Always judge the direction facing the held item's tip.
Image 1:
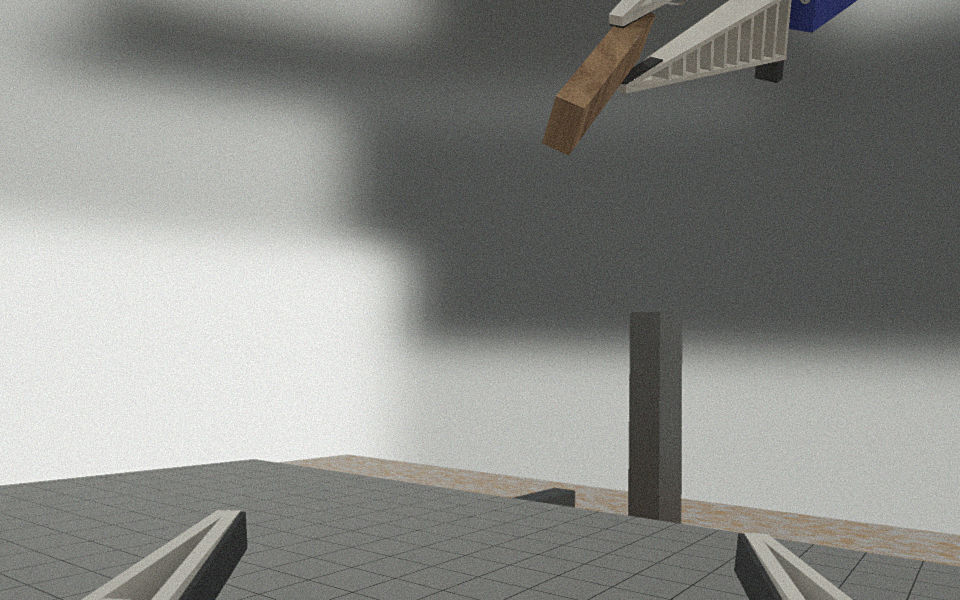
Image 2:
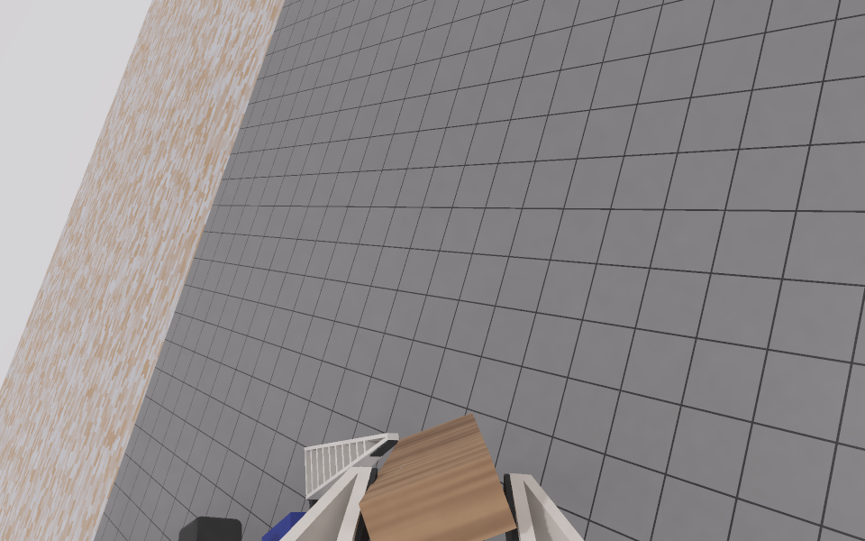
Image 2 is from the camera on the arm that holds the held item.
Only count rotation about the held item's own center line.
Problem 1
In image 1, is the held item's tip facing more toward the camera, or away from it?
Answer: toward

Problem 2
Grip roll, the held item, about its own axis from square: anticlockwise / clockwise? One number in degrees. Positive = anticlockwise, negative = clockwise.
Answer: -22
